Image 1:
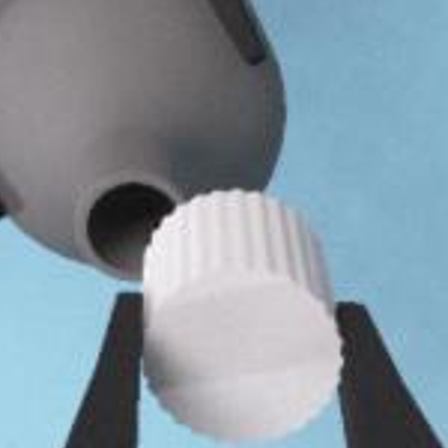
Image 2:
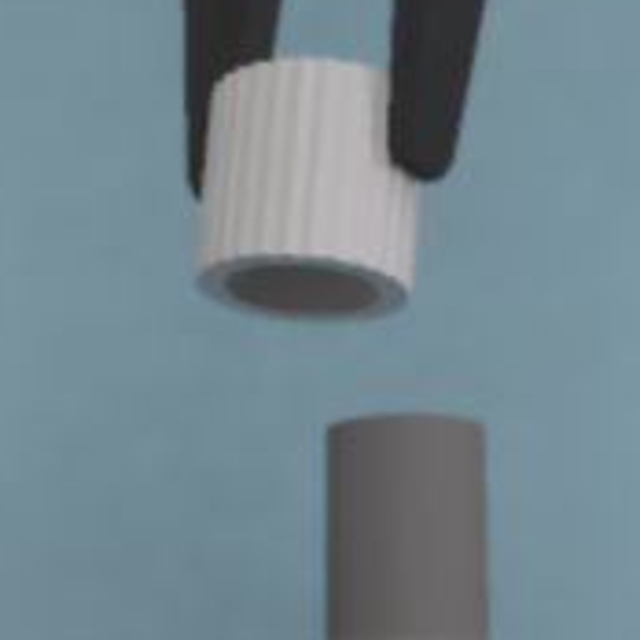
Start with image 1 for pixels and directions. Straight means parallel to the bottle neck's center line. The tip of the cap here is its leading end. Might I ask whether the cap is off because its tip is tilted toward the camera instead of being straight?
Yes

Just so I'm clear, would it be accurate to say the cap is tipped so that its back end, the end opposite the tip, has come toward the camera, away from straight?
No

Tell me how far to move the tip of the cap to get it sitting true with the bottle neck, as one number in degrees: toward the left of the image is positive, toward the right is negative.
4°

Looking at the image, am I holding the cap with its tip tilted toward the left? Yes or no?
No

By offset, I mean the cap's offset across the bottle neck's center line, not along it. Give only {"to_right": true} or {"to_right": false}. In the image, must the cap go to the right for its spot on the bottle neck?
{"to_right": false}

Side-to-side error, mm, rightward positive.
9.4 mm
